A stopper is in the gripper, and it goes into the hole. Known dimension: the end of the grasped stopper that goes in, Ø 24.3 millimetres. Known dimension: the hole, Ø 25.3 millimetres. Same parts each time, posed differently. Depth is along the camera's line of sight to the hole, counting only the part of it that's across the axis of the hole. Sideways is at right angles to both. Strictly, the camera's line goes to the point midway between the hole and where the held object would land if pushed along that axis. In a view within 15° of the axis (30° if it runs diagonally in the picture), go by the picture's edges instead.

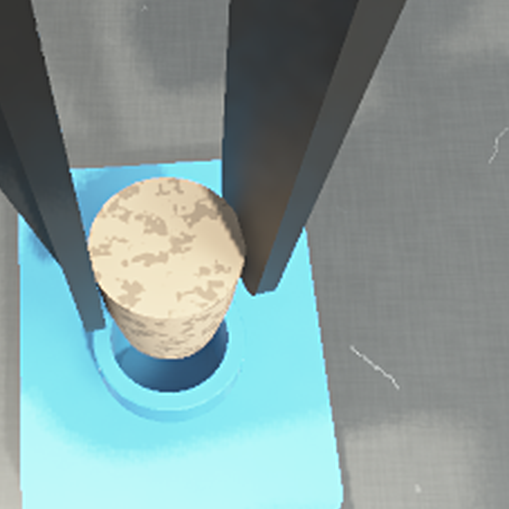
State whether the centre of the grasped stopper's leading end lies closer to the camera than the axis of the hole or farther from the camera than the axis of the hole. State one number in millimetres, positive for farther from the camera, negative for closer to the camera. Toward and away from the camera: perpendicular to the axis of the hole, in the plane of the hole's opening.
0
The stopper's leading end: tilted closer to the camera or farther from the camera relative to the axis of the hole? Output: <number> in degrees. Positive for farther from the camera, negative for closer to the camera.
0
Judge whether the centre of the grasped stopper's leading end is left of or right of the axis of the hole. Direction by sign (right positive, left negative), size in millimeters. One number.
0

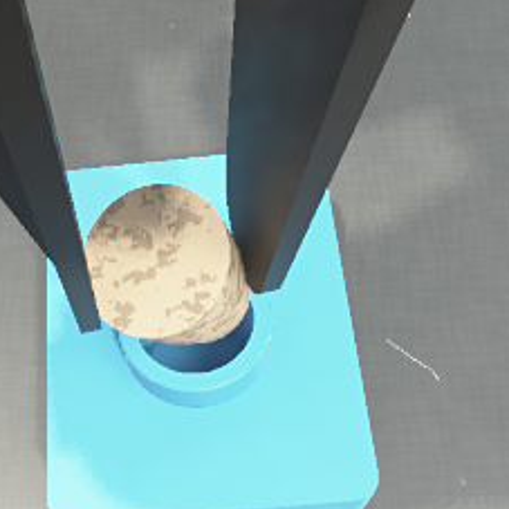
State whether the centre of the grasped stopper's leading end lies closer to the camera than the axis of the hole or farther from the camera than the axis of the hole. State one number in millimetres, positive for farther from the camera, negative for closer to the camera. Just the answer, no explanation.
0
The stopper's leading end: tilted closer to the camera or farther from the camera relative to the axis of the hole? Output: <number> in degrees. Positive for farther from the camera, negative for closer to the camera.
15
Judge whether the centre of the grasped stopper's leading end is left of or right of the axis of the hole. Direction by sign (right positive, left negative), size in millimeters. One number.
2

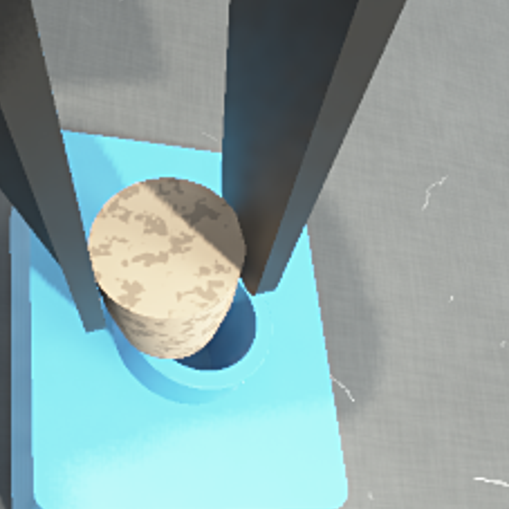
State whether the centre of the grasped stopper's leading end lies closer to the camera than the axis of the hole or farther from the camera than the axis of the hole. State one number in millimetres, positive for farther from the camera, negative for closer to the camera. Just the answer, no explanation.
-8
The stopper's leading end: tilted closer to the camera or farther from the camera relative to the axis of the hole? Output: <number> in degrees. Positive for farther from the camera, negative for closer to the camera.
13
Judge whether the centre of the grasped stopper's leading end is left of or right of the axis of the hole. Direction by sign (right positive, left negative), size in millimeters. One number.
-6

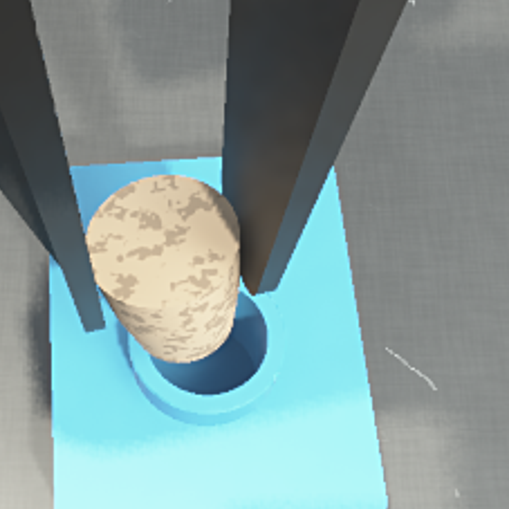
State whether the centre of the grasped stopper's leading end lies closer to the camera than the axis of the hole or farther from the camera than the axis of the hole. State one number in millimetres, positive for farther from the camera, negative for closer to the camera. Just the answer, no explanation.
1
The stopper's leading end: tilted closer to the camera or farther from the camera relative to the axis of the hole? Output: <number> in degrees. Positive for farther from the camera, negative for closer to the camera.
-5
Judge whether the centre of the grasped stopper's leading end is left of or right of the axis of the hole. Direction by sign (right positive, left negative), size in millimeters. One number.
-5

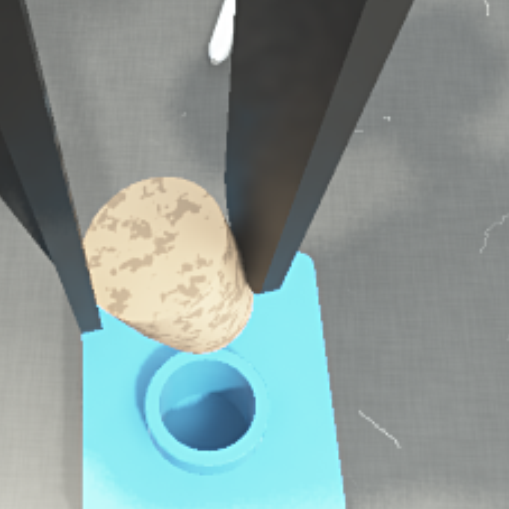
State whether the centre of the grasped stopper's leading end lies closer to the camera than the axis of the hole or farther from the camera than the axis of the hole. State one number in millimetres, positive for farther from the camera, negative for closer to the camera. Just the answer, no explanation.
2
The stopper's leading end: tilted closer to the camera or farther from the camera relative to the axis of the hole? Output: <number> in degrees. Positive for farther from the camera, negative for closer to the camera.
6
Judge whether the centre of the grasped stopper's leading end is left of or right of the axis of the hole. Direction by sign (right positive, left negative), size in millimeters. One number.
-2
